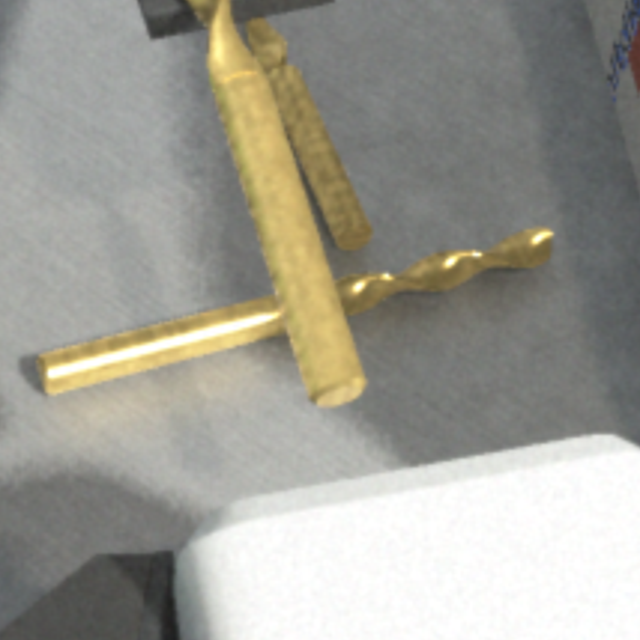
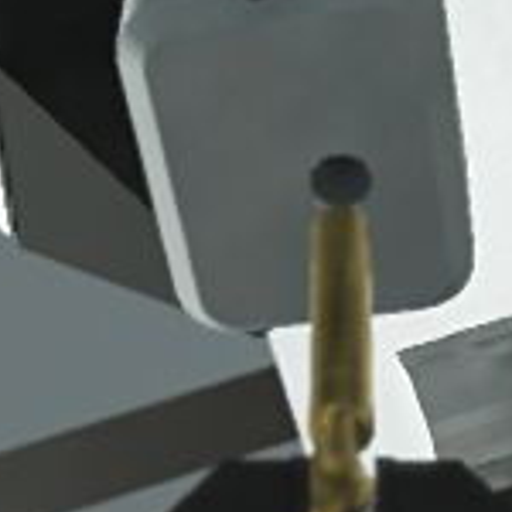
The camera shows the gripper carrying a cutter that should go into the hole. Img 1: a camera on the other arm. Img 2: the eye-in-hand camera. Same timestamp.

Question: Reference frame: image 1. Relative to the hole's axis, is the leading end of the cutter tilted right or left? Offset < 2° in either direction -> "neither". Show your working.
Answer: Leading end at (339, 396)
30 mm back along its center line: (229, 51)
If it were straight, that would be at (254, 44)
The difference has a component of 25.6 px left
At about 12.8 px/mm, that's 25.6 / 12.8 = 2.0 mm
Its back end leans asin(2.0 / 30) = 4° that way, so its leading end points right
Answer: Right
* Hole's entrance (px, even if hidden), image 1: (409, 522)
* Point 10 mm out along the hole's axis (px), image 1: (377, 395)
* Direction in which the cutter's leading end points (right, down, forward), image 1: [0.30, 0.92, -0.26]
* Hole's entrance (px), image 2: (340, 183)
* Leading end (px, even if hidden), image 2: (341, 228)
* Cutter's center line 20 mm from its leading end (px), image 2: (341, 375)
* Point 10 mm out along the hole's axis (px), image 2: (340, 253)
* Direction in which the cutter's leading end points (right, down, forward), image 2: [-0.01, -0.55, 0.84]
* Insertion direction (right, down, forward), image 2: [0.00, -0.60, 0.80]
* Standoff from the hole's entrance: 10.6 mm
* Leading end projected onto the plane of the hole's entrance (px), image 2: (341, 154)
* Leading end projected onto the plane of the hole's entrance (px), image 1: (372, 531)
